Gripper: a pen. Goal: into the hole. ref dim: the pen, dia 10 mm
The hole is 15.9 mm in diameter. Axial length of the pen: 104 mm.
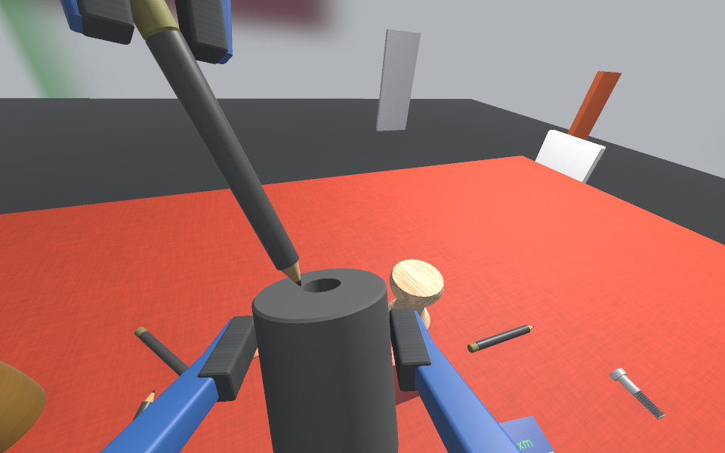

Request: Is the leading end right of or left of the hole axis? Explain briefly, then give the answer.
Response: Leading end at (300, 285), hole at (321, 284)
Gap along the axis ≈ 0.3 mm
Pushed straight in, it lands at (300, 286)
Its miss has a component of 21.4 px left
Scale that way ≈ 2.44 px/mm
Offset = 21.4 / 2.44 = 8.8 mm
Final answer: Left

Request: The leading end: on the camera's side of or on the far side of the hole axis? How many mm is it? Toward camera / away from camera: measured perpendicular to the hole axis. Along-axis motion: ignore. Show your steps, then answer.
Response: Leading end at (300, 285), hole at (321, 284)
Gap along the axis ≈ 0.3 mm
Pushed straight in, it lands at (300, 286)
Its miss has a component of 2.1 px away from the camera
Scale that way ≈ 0.81 px/mm
Offset = 2.1 / 0.81 = 2.6 mm
Final answer: Far side, 2.6 mm

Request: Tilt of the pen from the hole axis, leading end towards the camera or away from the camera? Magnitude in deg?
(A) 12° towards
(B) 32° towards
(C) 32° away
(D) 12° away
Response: D

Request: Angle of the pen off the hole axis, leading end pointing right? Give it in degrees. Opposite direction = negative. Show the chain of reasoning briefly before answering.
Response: Leading end at (300, 285)
50 mm back along its center line: (240, 175)
If it were straight, that would be at (285, 164)
The difference has a component of 43.7 px left
At about 2.81 px/mm, that's 43.7 / 2.81 = 15.6 mm
Its tail end leans asin(15.6 / 50) = 18° that way, so its leading end points right
Final answer: +18
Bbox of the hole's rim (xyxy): [302, 278, 340, 292]
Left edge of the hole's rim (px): (302, 288)
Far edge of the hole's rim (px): (320, 279)
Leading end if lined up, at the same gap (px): (321, 284)
